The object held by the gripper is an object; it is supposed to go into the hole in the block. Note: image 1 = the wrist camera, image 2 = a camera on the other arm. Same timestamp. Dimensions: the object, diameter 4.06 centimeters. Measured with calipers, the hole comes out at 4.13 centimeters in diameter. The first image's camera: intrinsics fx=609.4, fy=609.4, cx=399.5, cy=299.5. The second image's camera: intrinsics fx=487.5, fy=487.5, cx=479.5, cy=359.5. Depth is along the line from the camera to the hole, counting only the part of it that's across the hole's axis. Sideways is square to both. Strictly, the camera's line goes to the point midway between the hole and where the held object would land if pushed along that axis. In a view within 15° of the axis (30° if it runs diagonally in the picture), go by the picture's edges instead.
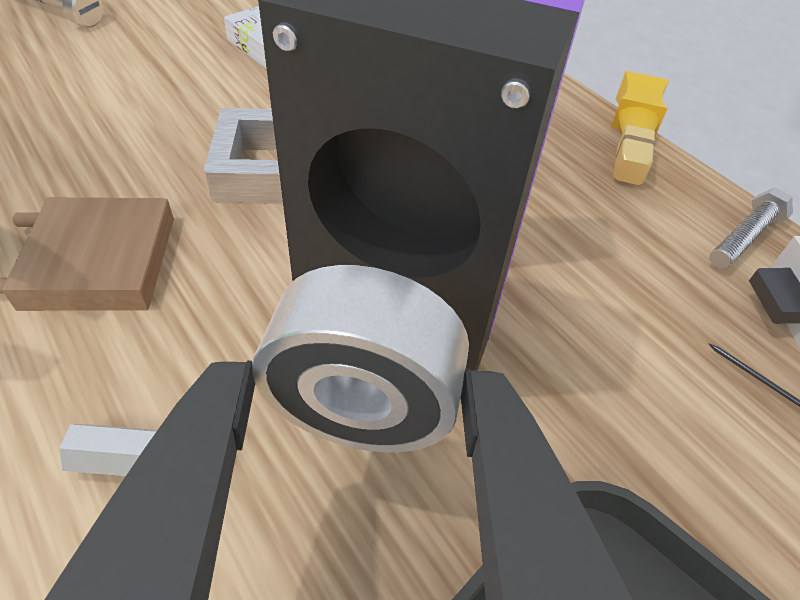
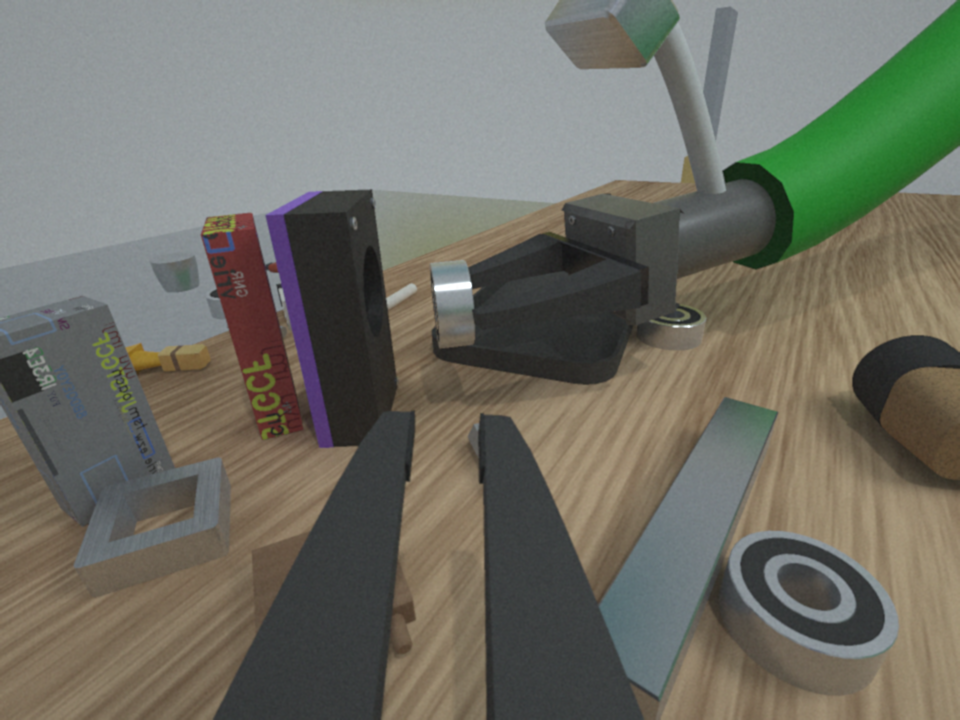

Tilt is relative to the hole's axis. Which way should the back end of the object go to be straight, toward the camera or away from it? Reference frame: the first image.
Away from the camera, by 3.2°.
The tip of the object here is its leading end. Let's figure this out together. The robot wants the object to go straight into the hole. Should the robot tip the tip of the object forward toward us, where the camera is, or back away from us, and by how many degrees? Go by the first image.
Forward toward us, 3.2 degrees.
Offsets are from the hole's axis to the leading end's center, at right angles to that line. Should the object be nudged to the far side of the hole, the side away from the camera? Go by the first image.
No
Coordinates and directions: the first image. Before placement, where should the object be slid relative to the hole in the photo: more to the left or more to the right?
It should be slid more to the left.
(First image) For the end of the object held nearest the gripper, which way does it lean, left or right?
right
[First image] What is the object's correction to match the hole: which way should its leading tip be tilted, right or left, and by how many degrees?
Right, 7.8 degrees
